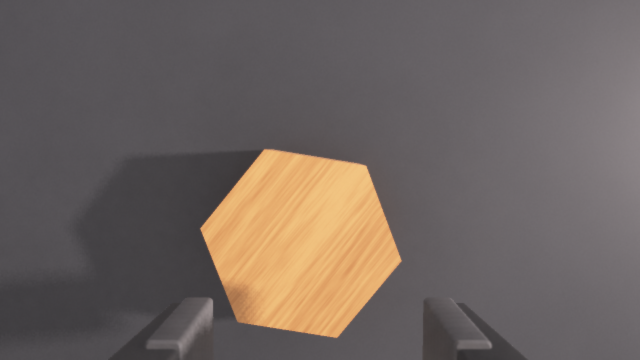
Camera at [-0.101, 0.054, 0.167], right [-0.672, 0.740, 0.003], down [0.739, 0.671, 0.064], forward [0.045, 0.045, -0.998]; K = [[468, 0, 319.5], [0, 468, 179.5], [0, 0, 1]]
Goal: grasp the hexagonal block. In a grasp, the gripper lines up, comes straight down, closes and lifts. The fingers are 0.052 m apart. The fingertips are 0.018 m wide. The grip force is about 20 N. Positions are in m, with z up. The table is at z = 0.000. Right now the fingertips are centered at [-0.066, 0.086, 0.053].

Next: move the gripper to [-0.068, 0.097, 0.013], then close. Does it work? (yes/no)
no

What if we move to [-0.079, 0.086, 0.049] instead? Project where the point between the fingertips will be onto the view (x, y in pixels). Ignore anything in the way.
[352, 294]

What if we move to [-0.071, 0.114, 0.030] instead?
[396, 357]

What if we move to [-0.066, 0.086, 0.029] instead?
[318, 305]

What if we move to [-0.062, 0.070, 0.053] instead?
[259, 310]

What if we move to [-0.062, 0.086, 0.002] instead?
[310, 289]
